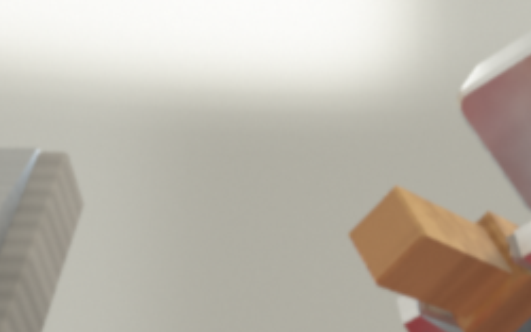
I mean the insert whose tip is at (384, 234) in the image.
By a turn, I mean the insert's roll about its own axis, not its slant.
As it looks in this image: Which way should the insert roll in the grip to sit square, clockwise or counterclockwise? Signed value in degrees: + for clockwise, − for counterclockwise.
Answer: +15.5
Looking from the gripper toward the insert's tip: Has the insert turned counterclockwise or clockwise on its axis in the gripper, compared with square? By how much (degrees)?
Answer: Clockwise, 15.5 degrees
